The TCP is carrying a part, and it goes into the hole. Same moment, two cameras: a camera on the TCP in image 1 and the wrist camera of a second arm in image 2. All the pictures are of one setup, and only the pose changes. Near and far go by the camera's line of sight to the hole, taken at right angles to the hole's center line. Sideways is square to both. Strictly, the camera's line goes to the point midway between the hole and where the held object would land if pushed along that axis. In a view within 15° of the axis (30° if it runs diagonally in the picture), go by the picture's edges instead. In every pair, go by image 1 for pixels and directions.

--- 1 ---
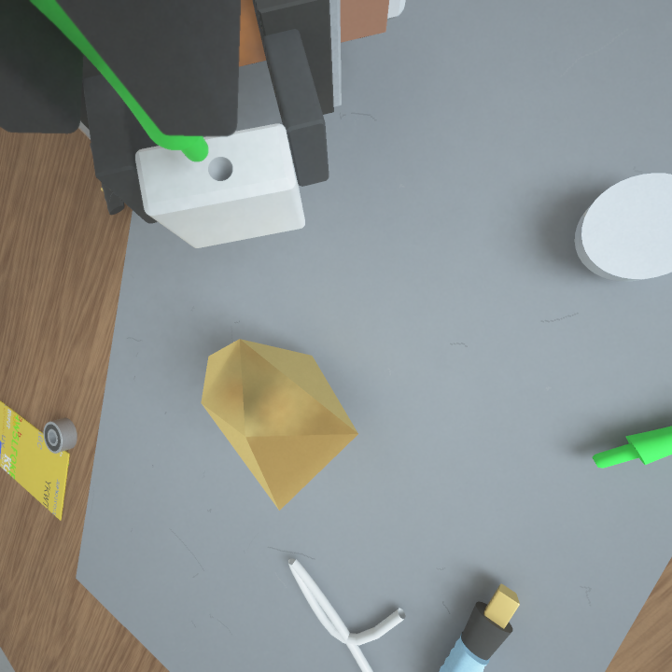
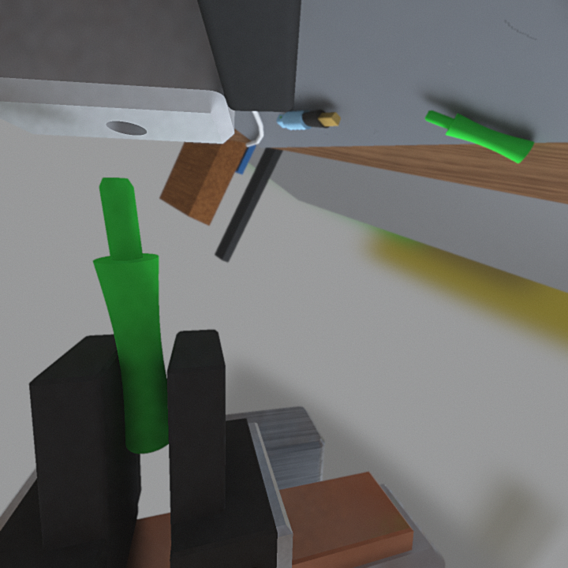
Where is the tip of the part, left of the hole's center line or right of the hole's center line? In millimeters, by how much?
Left, 2.0 mm
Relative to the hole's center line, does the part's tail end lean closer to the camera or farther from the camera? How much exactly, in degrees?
Closer, 8.3 degrees
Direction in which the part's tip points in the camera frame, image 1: [-0.07, -0.09, 0.99]

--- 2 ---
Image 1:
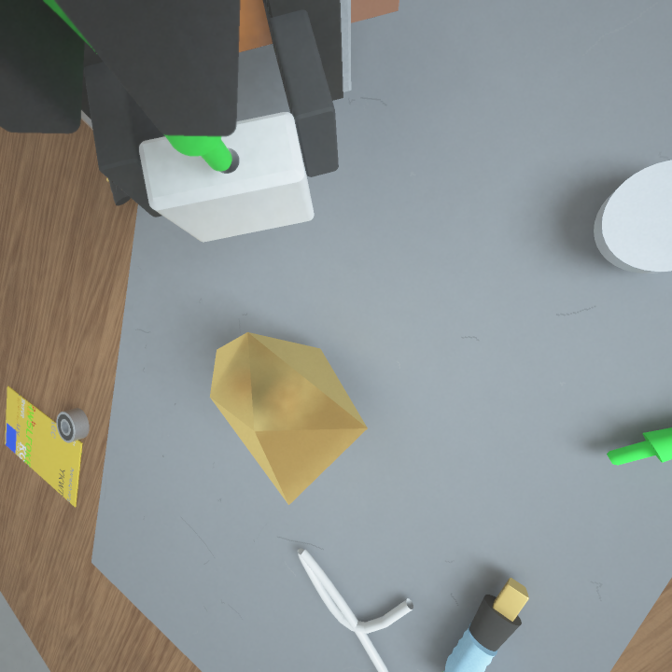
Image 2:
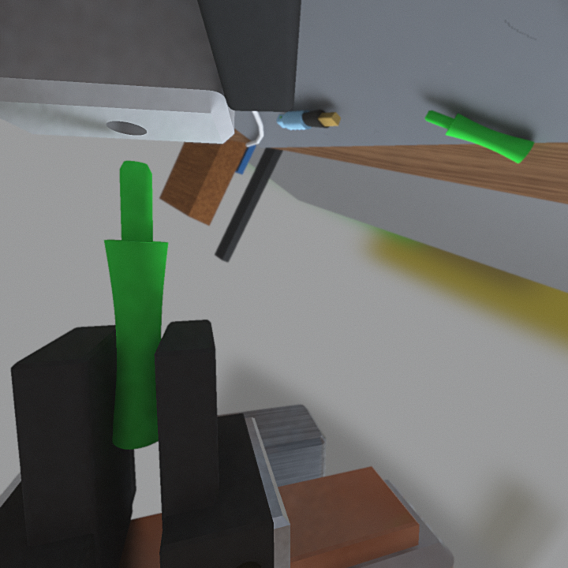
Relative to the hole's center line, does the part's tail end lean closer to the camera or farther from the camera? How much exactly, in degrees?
Closer, 0.9 degrees
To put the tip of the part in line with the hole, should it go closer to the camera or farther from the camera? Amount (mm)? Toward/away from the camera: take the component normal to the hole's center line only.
Farther, 2.5 mm
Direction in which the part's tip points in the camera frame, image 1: [0.04, -0.03, 1.00]

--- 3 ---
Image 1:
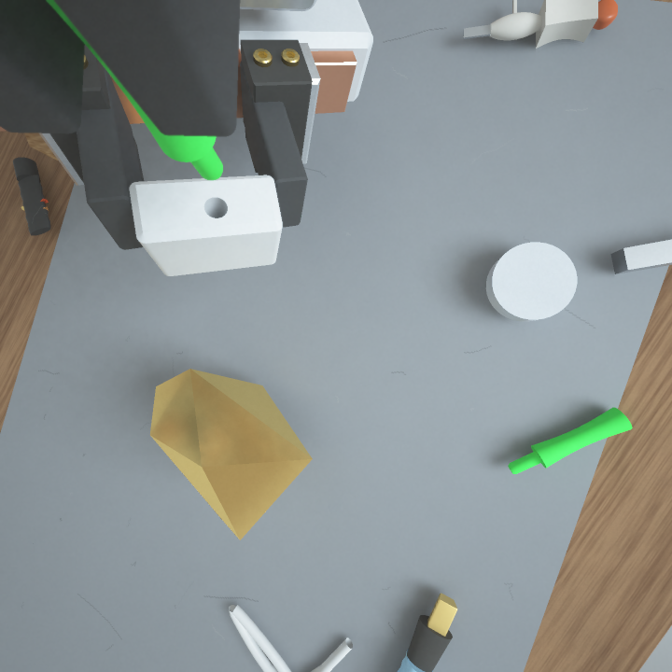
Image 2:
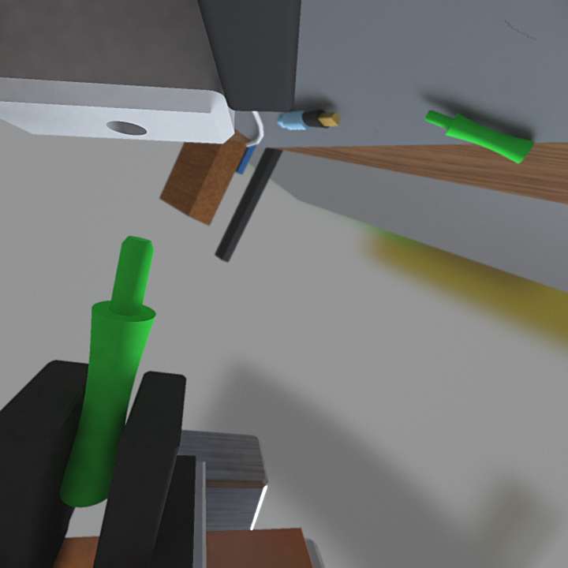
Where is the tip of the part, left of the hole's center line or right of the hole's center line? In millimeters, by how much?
Right, 0.9 mm
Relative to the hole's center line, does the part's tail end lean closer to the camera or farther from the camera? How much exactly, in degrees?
Closer, 3.4 degrees
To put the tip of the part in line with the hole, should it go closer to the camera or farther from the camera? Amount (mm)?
Farther, 1.2 mm
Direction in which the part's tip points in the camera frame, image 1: [0.00, 0.04, 1.00]
